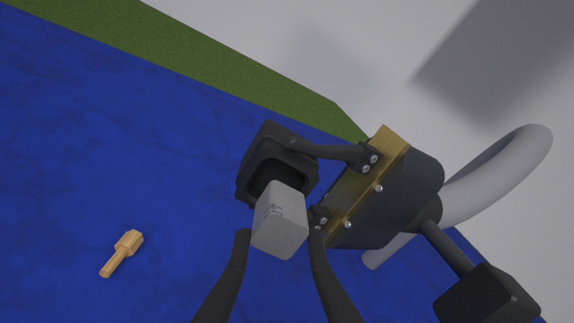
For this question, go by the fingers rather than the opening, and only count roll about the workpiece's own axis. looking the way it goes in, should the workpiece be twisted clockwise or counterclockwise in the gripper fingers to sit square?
counterclockwise
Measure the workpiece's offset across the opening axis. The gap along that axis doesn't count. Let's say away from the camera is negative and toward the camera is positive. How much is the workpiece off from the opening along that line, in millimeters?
-6.7 mm
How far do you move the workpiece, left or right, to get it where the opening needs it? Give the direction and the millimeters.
1.8 mm left
